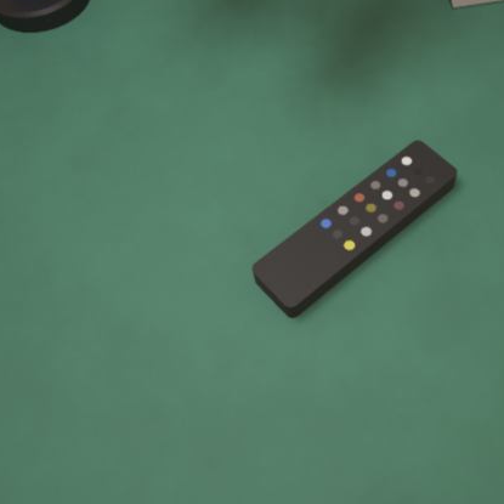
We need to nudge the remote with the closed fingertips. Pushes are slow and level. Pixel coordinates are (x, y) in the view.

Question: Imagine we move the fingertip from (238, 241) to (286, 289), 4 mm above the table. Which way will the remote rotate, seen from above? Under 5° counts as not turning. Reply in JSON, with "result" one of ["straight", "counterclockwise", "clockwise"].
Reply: {"result": "counterclockwise"}
